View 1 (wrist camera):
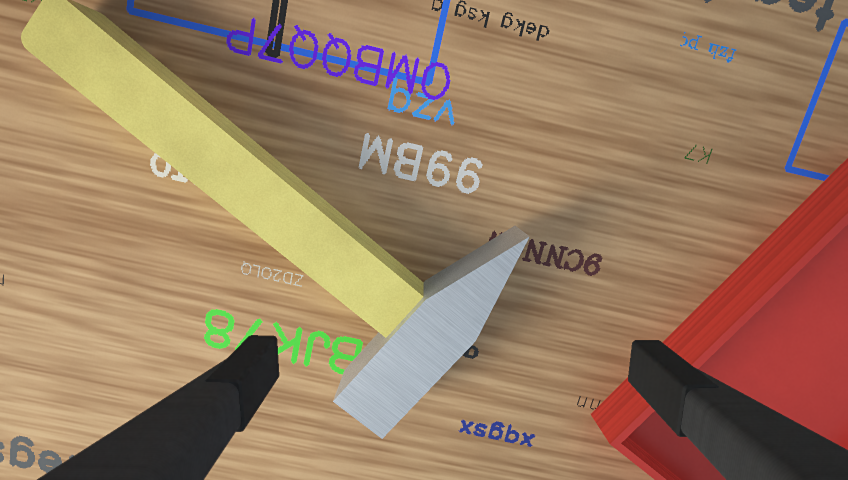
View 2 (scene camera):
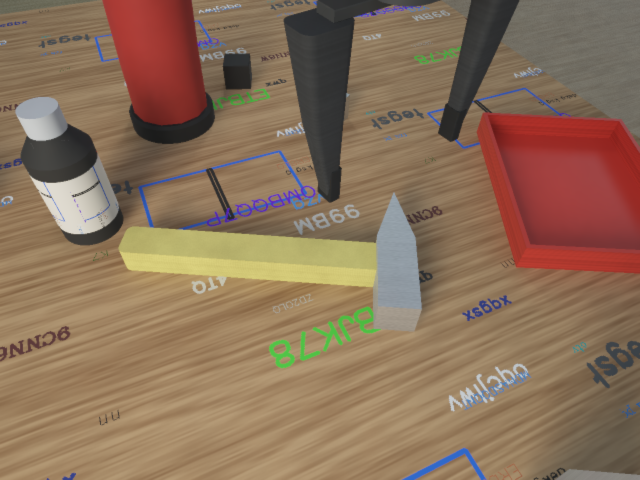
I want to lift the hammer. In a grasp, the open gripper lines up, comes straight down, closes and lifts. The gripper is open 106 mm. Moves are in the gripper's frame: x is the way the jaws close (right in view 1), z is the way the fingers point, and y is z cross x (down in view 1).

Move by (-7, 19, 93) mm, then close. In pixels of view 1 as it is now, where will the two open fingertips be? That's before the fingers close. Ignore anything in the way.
(327, 308) and (528, 311)

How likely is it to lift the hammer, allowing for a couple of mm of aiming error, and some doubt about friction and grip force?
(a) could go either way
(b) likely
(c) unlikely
a

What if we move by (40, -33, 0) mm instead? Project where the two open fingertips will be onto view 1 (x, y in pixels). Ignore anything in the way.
(412, 253) and (780, 258)

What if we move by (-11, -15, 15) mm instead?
(257, 292) and (577, 295)
